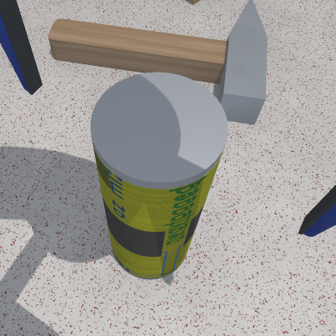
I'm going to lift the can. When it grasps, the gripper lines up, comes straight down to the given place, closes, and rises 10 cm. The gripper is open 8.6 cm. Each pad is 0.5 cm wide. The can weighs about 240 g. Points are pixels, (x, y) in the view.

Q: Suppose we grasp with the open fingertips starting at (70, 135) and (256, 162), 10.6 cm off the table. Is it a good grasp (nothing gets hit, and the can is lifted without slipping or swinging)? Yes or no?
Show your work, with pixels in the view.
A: Way in: clear.
The fingers overlap it by 2.8 cm from their tips.
Width at the pads: 5.2 cm
Once gripped, the pads press on it about 10° from head-on.
Weight: about 240 g
Center of mass: (153, 198), 0.7 cm horizontally from the middle of where it's gripped
The pads can hold that.
Answer: Yes
